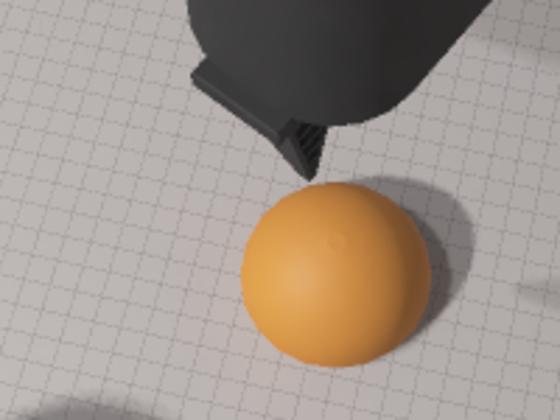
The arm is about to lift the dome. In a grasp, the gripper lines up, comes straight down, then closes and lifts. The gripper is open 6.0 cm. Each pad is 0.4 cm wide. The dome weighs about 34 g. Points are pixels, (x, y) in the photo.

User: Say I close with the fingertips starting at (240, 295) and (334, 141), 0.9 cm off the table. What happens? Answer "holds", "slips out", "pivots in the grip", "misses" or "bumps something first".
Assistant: slips out
